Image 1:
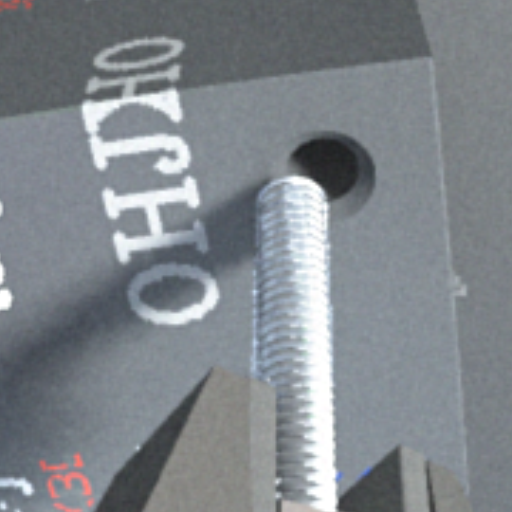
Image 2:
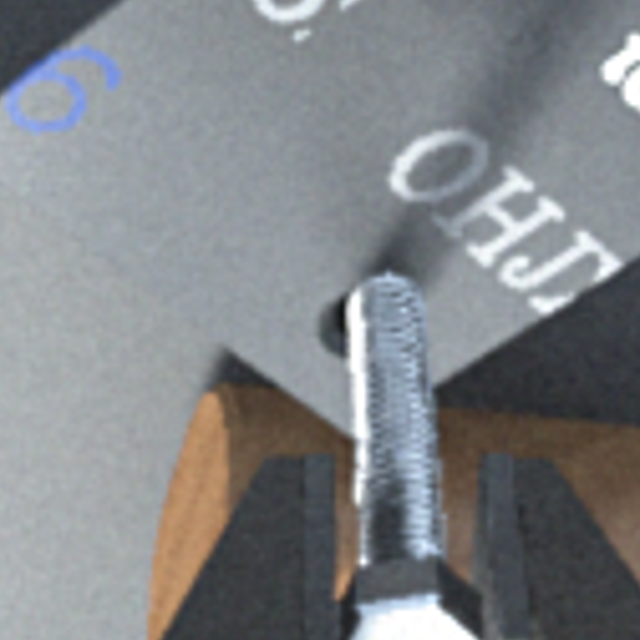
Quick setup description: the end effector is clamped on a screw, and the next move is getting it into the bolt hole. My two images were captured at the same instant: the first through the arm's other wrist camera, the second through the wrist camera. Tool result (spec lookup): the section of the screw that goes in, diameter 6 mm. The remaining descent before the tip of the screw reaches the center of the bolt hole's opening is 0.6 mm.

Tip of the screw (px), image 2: x=387, y=302
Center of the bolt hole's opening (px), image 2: x=371, y=324
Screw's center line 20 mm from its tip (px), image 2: x=398, y=464
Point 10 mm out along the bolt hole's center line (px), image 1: x=327, y=240
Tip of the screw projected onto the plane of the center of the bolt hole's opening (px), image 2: x=387, y=296
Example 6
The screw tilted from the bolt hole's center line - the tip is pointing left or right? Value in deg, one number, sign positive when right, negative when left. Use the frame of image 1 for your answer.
1
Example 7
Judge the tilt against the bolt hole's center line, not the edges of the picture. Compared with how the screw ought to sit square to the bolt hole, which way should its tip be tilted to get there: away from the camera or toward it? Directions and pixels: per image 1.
Away from the camera
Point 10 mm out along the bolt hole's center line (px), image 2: x=385, y=415
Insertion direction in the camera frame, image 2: [-0.07, -0.71, 0.70]
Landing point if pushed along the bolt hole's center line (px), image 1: x=291, y=198
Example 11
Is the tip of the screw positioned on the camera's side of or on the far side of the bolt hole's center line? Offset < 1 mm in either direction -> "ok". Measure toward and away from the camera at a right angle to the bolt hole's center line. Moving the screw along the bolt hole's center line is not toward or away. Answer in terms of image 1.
Far side
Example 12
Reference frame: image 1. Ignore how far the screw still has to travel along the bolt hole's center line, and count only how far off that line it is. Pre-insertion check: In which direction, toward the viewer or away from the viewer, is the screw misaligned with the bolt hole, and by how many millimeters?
Away from the viewer, 1.8 mm
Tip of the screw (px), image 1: x=291, y=202
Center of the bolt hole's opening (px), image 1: x=323, y=178
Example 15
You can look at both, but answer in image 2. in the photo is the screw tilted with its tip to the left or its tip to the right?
right
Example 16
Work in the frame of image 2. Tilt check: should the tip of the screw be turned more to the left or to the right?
left
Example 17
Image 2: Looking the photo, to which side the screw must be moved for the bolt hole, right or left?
Left
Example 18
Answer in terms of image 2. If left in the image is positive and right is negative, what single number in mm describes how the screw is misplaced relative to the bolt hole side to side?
-1.6 mm
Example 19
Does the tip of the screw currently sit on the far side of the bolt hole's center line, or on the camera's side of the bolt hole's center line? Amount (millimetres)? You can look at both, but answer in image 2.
2.9 mm to the camera's side
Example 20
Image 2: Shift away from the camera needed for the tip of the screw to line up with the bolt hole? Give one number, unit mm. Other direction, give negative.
2.9
